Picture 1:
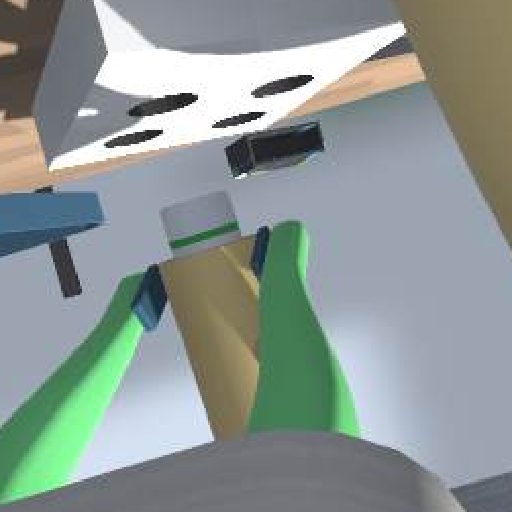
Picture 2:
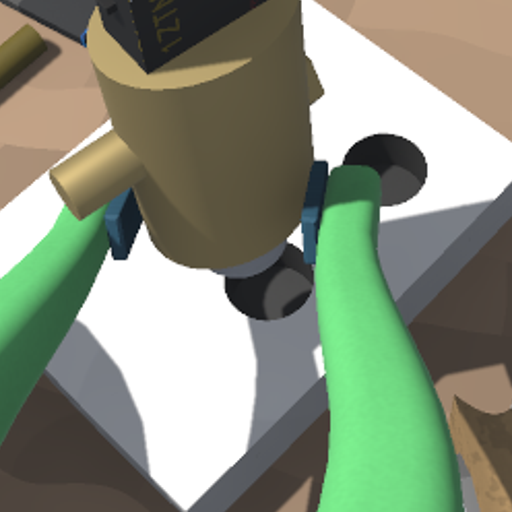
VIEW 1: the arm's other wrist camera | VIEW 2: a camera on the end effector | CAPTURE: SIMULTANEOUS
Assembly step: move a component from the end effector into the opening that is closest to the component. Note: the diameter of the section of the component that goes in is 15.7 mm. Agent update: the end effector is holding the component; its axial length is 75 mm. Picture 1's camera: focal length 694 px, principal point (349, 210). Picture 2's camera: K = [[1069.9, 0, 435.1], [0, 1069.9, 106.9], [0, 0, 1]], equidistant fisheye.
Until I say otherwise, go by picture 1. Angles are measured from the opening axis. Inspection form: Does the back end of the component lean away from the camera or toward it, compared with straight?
The back end leans 3° away from the camera.
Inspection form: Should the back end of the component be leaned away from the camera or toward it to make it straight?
The back end should be leaned 3° toward the camera.
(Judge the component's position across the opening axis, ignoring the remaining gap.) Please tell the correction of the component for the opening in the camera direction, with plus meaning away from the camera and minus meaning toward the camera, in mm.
+4.7 mm
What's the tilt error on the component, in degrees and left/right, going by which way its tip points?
2° left
